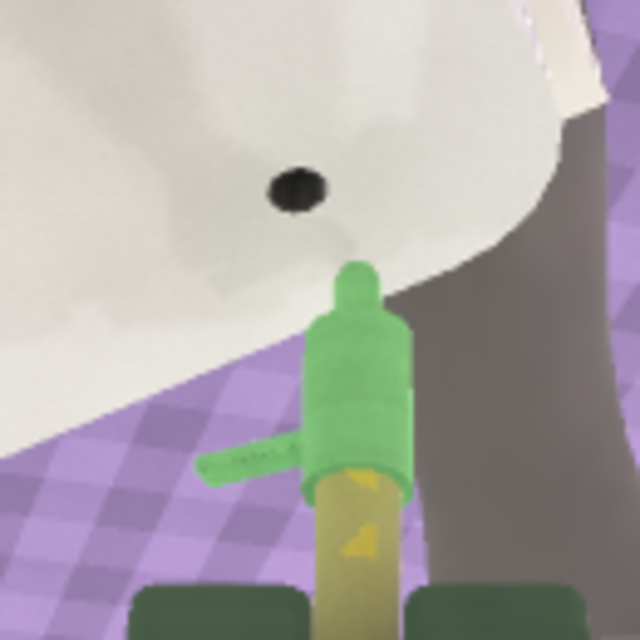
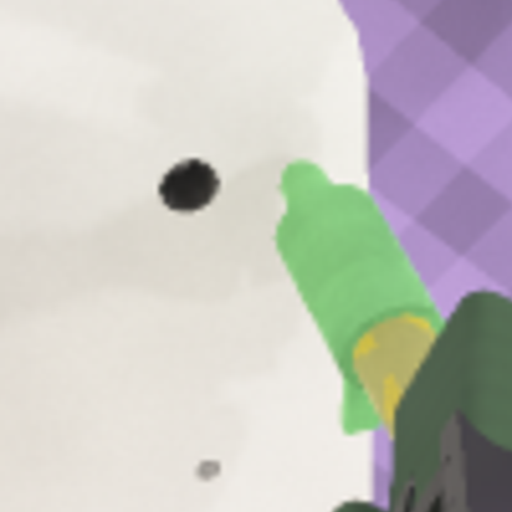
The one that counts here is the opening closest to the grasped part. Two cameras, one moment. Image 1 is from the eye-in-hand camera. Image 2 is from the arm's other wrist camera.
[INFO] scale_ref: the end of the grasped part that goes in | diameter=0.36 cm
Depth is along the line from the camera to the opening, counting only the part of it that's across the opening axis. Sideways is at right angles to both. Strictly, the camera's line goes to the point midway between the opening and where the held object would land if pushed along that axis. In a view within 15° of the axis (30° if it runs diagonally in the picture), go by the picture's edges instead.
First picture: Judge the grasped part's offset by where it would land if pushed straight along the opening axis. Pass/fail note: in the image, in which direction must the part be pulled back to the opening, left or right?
Left
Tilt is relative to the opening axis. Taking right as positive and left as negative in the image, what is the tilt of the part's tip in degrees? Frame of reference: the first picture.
8°
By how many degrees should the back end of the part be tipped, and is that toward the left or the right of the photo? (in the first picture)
8°, toward the right.
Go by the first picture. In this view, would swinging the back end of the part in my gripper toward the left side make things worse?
Yes
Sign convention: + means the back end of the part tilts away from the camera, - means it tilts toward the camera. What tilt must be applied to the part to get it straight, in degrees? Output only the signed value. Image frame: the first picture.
-6
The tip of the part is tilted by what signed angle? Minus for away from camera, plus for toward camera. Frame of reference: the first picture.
+6°
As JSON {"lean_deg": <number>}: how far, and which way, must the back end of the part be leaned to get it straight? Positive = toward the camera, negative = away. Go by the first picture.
{"lean_deg": 6}
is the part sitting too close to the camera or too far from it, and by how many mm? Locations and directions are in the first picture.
too far from the camera, 6.8 mm
